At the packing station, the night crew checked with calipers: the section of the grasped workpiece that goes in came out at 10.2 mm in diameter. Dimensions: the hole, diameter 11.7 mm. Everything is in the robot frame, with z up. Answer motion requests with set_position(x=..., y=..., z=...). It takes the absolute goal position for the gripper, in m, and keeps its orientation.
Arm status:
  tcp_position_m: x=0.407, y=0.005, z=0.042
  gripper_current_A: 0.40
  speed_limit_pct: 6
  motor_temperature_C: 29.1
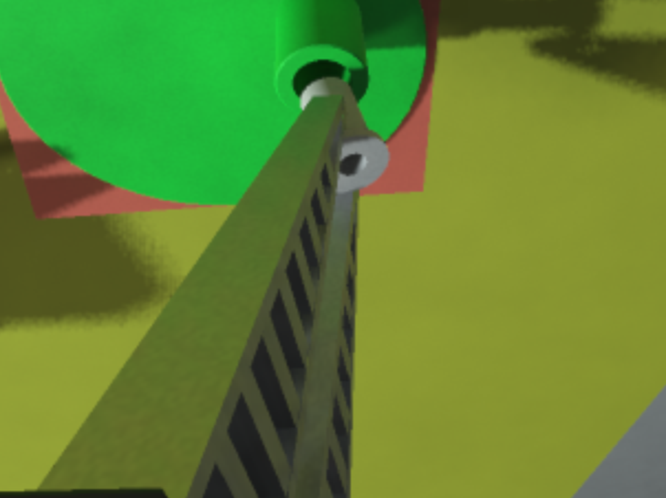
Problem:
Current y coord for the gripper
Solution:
0.005 m
